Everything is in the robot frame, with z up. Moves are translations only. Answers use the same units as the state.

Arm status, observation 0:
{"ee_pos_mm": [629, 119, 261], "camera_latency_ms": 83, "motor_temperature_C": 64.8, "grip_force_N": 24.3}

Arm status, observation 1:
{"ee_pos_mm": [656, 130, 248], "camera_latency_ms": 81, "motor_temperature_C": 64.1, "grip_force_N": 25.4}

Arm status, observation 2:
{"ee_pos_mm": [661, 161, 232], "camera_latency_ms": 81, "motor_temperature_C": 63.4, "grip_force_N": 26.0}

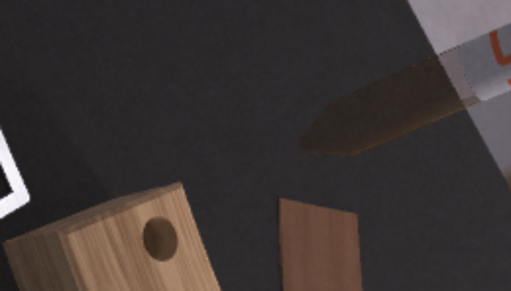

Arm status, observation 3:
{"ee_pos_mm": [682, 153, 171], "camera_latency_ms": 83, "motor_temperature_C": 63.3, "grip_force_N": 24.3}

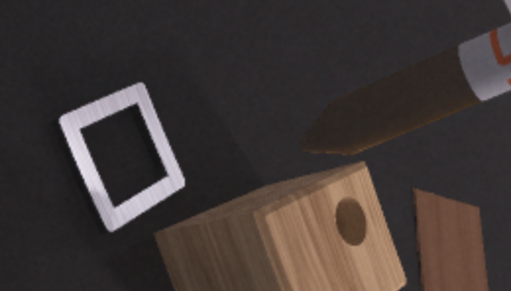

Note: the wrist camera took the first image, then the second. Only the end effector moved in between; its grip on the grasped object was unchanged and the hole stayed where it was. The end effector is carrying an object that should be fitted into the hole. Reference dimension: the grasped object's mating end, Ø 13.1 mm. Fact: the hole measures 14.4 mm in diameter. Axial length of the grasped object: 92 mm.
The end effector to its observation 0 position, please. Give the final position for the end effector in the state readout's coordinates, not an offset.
[629, 119, 261]
